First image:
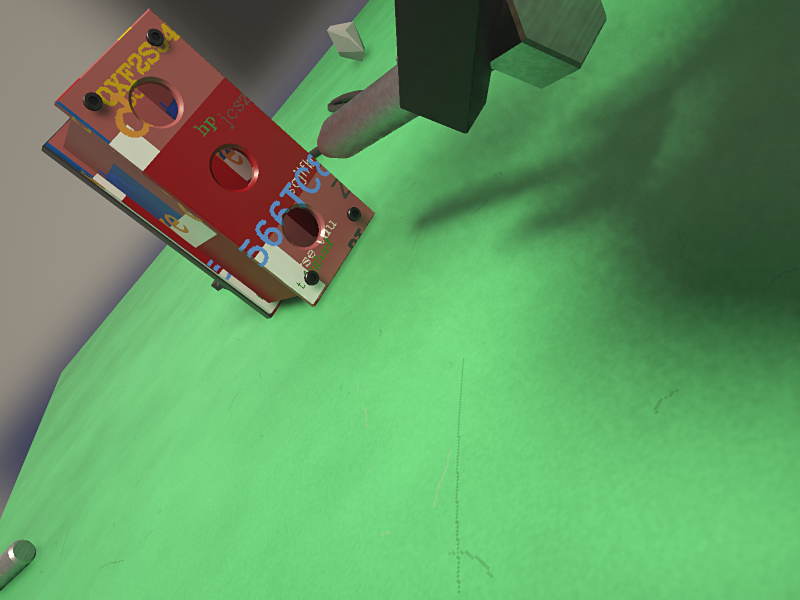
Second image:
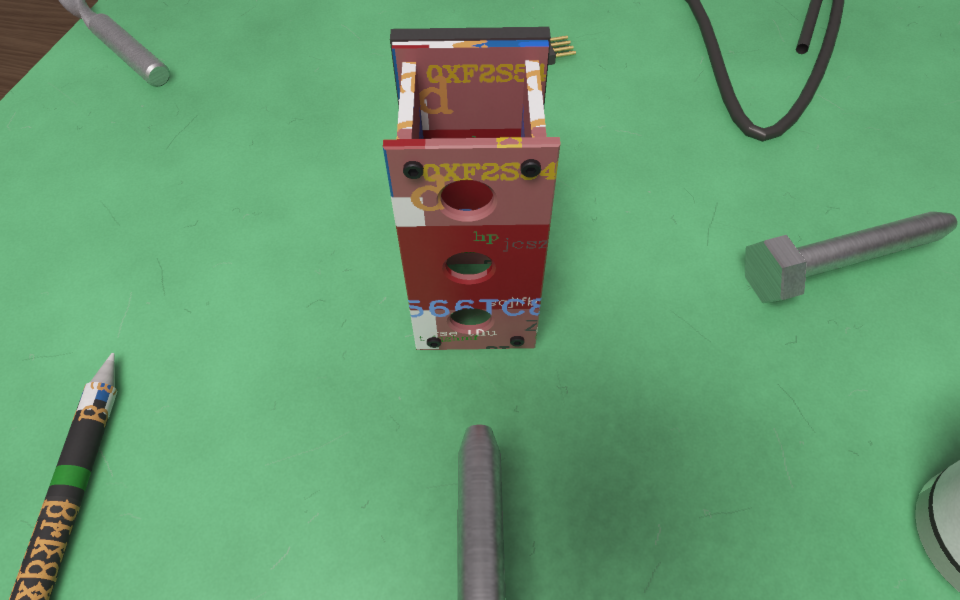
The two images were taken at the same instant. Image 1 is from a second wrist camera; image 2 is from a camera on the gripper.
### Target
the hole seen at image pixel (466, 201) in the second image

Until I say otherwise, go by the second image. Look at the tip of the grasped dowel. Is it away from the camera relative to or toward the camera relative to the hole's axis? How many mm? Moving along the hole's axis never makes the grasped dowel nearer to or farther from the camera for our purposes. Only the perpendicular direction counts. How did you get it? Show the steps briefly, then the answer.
The second image: leading end at (478, 429), hole at (466, 201)
The first image: leading end at (329, 144), hole at (156, 102)
Let g be the gap along the axis, d the offset away from the second image's camera, and s the offset to the right in the second image
s ≈ 2.0 mm
In the second image it looks 50.1 mm out along the axis: 0.73 g + 0.68 d - 0.01 s = 50.1
In the first image it looks 33.0 mm across the axis (right is positive): 0.98 d + 0.18 s = 33.0
Solving: g = 37.6 mm, d = 33.3 mm
Final answer: away, 33.3 mm
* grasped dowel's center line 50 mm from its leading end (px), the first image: (477, 43)
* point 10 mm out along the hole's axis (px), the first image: (165, 87)
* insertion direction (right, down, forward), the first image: [-0.54, 0.10, 0.84]
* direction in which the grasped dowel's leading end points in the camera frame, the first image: [-0.54, 0.10, 0.84]
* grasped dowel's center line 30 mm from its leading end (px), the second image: (481, 572)
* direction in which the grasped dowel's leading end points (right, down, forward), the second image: [-0.02, -0.82, 0.57]
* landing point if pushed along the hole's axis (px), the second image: (476, 291)
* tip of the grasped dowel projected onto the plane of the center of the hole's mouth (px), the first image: (266, 187)
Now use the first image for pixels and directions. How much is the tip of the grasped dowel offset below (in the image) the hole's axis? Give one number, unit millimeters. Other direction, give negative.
16.8
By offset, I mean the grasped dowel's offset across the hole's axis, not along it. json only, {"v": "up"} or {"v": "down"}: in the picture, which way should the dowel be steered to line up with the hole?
{"v": "up"}
